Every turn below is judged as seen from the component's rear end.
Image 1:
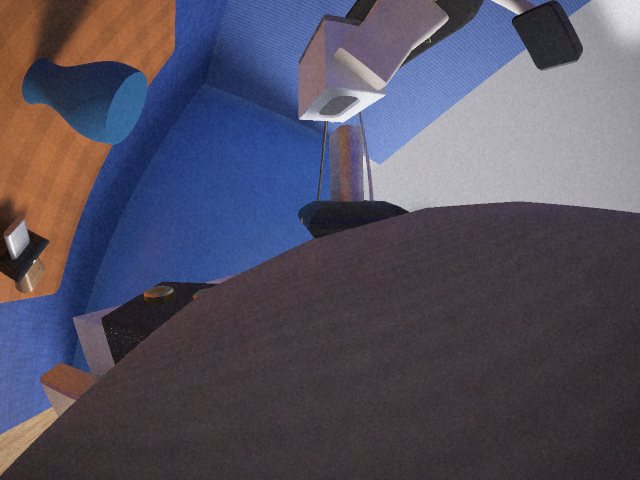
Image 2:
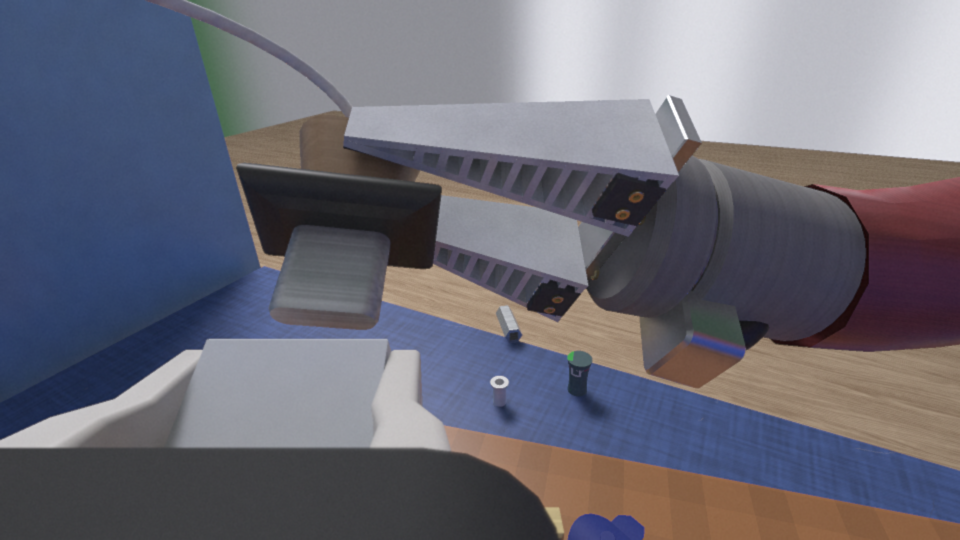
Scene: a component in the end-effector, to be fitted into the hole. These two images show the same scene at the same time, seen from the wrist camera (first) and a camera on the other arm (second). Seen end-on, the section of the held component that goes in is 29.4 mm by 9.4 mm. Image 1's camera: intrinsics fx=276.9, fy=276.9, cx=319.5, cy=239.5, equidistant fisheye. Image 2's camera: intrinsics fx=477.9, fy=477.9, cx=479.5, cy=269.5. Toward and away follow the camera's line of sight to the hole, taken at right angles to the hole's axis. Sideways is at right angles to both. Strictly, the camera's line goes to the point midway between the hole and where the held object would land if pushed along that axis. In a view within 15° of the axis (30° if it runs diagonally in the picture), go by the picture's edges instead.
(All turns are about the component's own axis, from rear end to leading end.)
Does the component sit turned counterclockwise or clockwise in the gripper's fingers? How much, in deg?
clockwise, 8 deg

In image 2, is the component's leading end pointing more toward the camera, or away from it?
toward
